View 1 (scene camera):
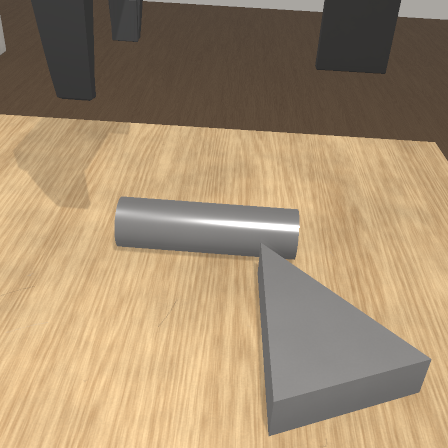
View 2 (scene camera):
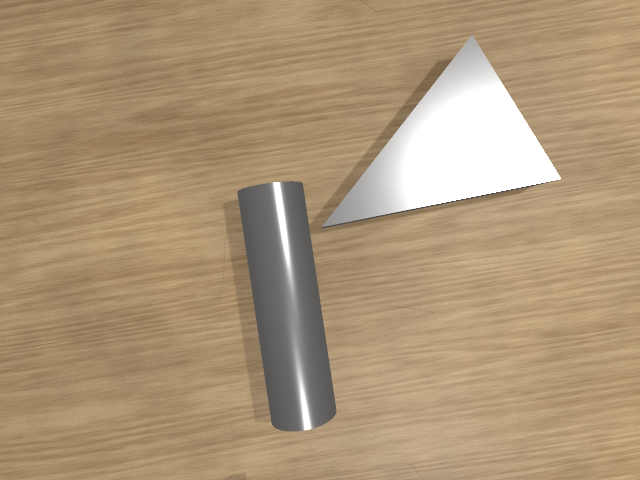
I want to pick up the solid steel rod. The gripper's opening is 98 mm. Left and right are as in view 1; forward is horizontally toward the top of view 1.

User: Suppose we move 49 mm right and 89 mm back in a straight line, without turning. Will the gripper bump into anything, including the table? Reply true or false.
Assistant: false
